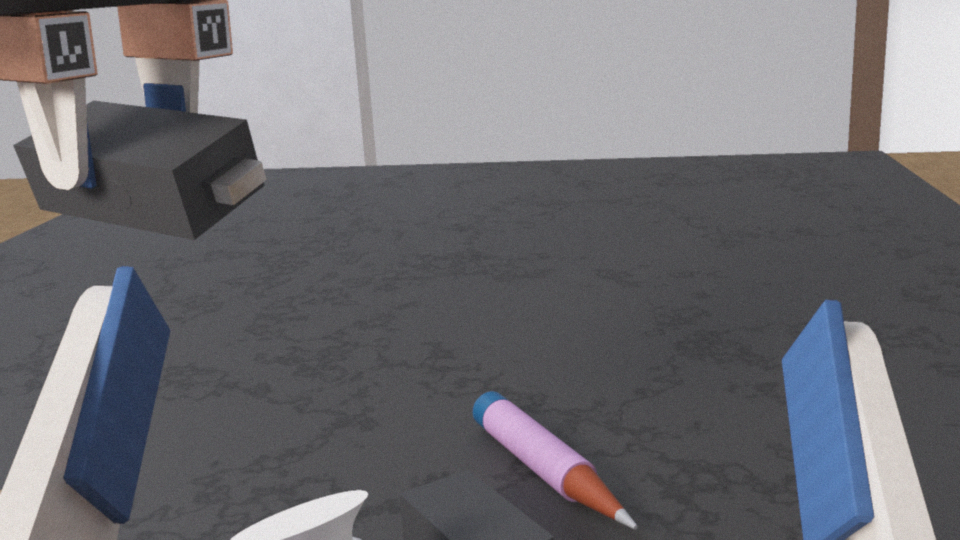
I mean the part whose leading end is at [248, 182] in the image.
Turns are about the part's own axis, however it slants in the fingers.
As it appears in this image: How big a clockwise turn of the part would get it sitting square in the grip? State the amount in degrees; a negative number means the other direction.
16

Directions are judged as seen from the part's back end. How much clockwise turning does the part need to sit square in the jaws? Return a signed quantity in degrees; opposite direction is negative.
-16

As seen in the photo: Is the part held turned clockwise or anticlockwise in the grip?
Anticlockwise

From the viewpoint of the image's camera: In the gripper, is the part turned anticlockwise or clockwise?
Anticlockwise
